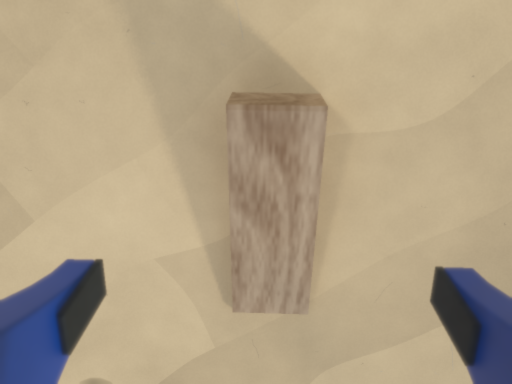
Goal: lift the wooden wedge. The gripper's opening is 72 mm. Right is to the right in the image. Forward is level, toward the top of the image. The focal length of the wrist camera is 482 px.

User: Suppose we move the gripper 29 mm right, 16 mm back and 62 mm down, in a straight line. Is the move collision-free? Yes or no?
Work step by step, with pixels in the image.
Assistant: Path of the gripper's tip: (267, 279) to (351, 229)
Height above the table: 110 mm to 48 mm
Nothing is in the way.
Answer: Yes

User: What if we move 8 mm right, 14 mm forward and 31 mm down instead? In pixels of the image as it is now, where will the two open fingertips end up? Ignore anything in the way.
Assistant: (166, 174) and (433, 178)

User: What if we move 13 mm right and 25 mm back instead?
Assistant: (171, 368) and (475, 377)

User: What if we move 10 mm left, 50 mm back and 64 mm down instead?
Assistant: (148, 303) and (337, 308)

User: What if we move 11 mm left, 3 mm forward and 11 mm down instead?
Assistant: (73, 240) and (372, 246)

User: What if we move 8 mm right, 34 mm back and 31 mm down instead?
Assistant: (176, 322) and (413, 328)
